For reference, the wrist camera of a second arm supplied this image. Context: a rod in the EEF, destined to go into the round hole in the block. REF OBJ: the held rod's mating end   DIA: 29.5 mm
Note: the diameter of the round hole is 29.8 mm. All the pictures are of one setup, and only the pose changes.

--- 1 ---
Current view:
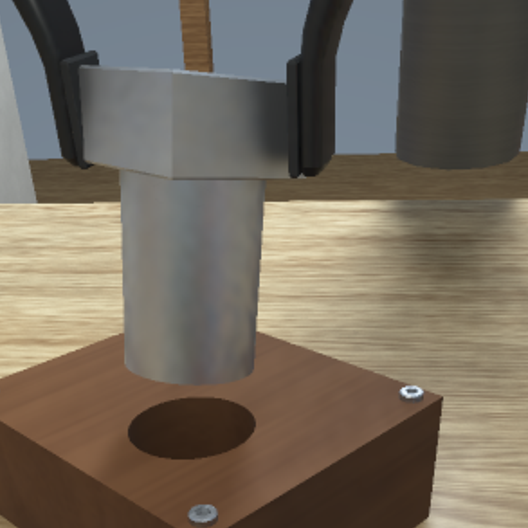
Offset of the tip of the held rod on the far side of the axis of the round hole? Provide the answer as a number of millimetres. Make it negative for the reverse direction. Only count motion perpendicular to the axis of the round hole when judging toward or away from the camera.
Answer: 6.9

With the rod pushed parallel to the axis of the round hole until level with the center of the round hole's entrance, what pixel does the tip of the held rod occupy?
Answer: (194, 412)

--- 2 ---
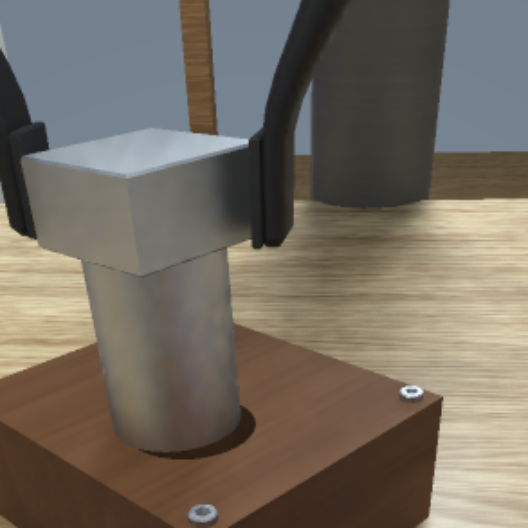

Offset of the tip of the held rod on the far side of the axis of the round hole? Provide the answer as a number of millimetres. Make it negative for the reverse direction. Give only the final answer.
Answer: 1.4

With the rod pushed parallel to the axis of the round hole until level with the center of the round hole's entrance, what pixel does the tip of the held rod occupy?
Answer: (178, 424)
